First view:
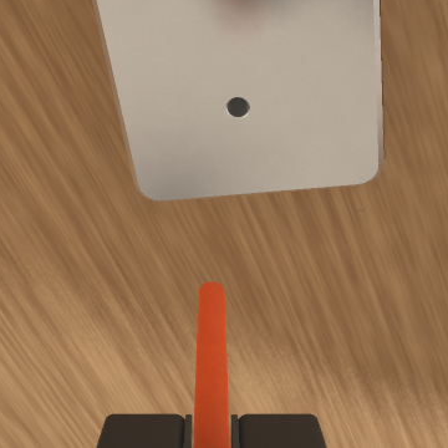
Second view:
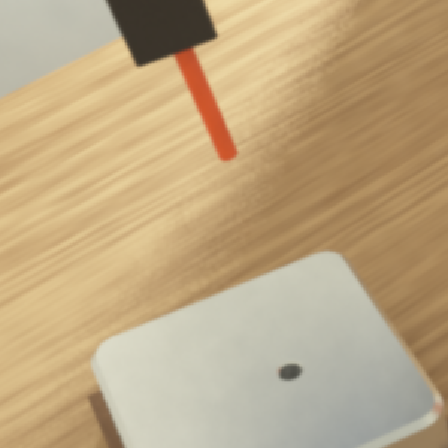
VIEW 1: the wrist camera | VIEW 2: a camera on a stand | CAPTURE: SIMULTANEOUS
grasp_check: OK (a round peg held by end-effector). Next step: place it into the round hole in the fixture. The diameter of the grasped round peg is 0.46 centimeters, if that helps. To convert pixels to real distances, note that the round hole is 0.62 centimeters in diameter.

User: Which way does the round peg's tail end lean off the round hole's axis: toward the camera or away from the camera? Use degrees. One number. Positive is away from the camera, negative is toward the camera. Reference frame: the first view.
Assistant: -7
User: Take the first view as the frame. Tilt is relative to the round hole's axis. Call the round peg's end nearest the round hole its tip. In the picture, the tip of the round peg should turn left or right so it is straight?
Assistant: right
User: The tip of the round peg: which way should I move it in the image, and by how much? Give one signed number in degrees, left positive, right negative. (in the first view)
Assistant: -3°
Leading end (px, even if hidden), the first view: [211, 290]
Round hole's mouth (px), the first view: [238, 108]
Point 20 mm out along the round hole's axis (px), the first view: [235, 141]
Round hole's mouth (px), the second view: [289, 370]
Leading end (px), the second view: [229, 156]
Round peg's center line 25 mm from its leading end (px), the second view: [191, 69]
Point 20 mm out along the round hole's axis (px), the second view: [275, 318]
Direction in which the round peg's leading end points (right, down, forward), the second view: [0.20, 0.76, 0.62]
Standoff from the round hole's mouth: 75.6 mm
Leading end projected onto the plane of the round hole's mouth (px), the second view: [290, 377]
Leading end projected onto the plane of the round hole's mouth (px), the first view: [229, 106]
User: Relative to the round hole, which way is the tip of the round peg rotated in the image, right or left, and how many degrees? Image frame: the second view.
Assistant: Right, 7 degrees
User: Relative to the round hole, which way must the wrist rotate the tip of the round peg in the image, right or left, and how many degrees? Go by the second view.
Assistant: Left, 7 degrees
